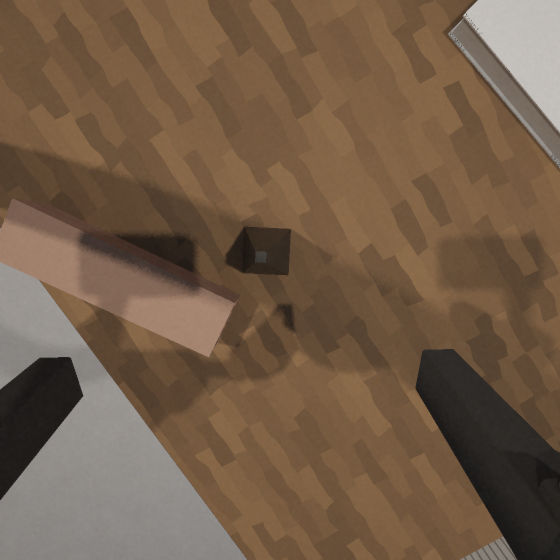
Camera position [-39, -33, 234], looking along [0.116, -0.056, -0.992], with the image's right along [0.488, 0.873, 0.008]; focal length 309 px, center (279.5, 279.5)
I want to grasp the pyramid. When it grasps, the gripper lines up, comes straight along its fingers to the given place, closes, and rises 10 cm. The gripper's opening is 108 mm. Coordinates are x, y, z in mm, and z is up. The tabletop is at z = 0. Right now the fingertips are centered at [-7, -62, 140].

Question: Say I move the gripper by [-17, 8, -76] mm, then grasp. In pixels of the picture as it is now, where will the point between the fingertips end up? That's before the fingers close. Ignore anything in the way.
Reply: [257, 283]

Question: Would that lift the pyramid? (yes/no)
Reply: no

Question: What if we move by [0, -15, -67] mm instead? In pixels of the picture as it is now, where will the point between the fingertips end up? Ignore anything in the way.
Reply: [236, 332]

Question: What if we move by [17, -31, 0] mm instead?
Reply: [194, 461]
